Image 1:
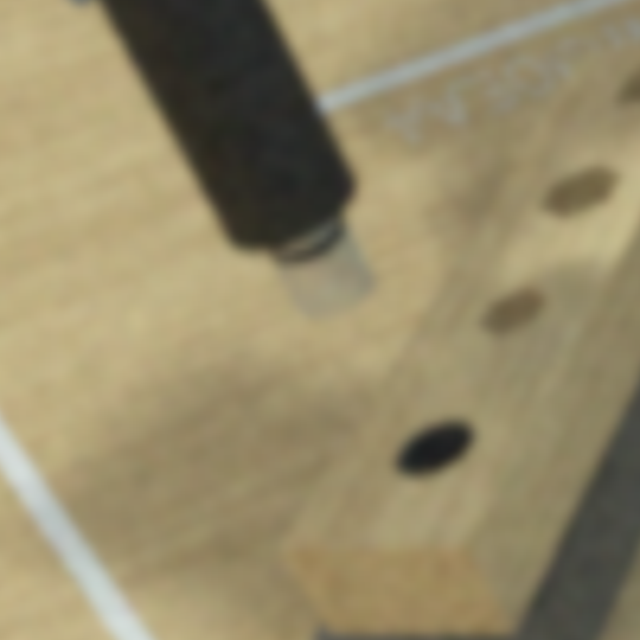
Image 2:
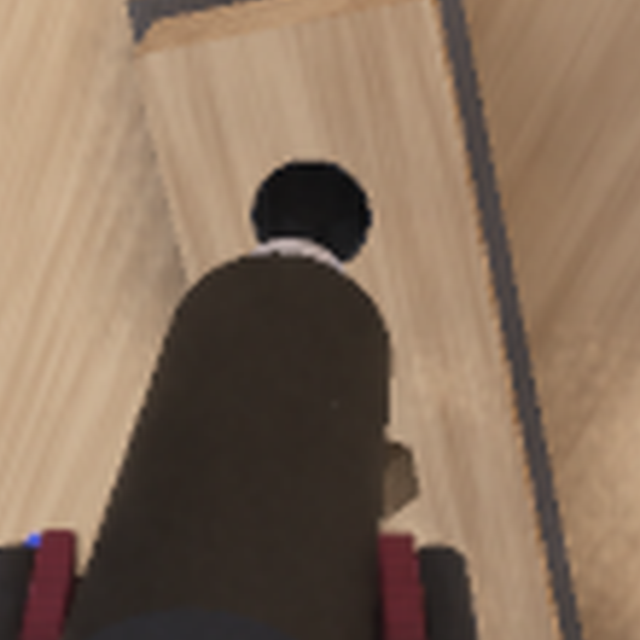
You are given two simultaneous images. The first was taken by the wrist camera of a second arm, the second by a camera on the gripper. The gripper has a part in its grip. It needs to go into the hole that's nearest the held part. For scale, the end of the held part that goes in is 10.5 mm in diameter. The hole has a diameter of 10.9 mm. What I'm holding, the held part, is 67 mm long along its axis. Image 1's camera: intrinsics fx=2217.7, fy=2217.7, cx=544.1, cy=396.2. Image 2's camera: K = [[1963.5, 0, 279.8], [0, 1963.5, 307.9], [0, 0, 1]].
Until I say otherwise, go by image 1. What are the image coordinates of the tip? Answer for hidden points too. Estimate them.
(338, 296)
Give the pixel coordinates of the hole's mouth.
(435, 448)
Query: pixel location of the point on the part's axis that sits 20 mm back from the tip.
(270, 166)
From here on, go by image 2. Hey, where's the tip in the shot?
(291, 295)
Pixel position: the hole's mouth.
(311, 216)
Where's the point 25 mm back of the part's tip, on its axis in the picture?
(265, 421)
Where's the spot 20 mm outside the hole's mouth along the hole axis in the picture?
(297, 289)
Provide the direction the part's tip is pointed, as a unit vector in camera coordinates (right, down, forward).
[0.08, -0.37, 0.93]
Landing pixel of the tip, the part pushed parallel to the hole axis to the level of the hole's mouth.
(311, 193)
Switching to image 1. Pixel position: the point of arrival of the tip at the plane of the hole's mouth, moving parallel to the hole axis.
(425, 460)
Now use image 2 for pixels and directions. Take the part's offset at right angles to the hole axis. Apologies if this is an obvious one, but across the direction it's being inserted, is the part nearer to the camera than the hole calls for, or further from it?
nearer
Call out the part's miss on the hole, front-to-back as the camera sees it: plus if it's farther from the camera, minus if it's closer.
-2.3 mm
